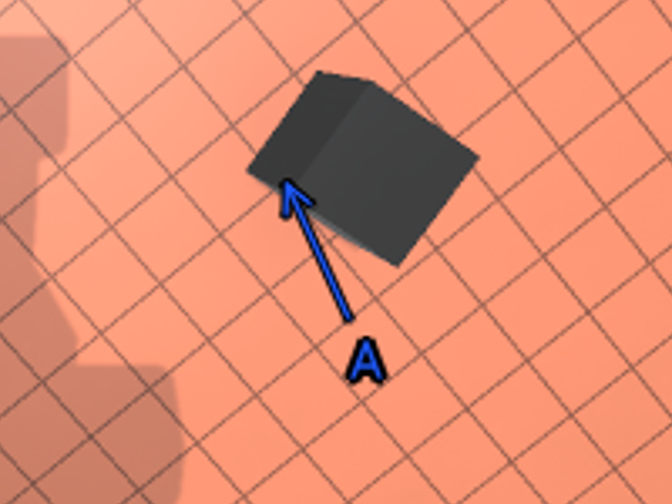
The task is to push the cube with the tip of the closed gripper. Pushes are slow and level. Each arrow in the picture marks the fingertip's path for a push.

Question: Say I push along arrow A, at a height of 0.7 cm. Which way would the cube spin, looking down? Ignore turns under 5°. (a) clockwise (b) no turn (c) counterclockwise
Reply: a
